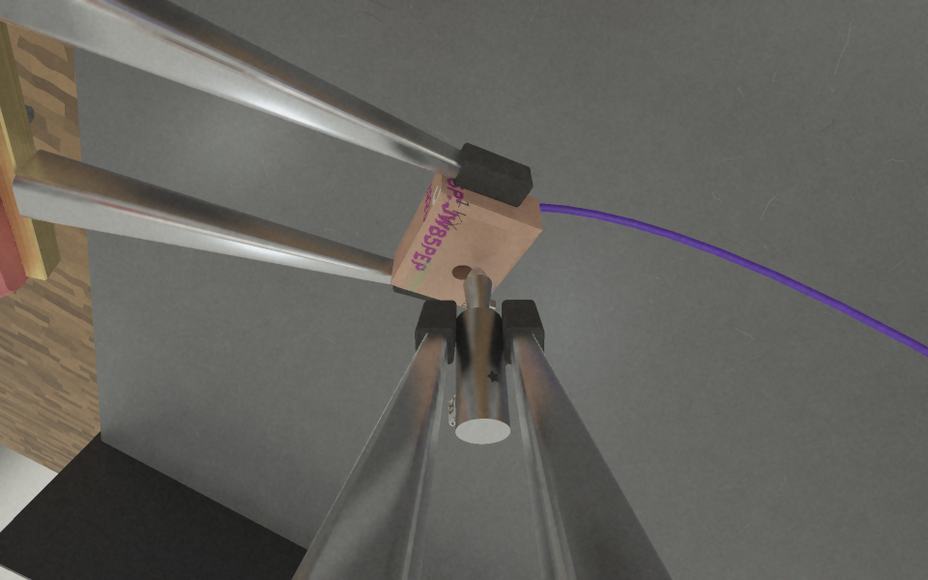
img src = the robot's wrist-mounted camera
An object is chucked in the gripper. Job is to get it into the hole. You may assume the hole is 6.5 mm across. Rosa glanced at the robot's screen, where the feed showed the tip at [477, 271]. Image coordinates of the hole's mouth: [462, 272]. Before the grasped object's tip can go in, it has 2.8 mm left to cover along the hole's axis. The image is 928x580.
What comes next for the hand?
Tilt the object's rear end 2.1 deg farther from the camera, pivoting on its tip. Shift the object 4.1 mm left and 3.7 mm farther from the camera. Then slide it straight in.
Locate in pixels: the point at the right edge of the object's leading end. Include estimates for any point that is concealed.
[482, 271]
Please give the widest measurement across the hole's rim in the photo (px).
22 px
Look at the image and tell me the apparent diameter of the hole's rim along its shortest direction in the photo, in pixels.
15 px
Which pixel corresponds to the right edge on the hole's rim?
[473, 272]
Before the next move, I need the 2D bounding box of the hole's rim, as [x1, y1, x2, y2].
[451, 265, 473, 279]
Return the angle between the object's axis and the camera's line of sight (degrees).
45.6 deg
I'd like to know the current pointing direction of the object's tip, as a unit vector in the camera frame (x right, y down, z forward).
[0.00, -0.73, 0.68]
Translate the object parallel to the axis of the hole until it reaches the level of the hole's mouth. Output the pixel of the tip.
[477, 264]
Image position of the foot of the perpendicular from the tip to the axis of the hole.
[462, 279]
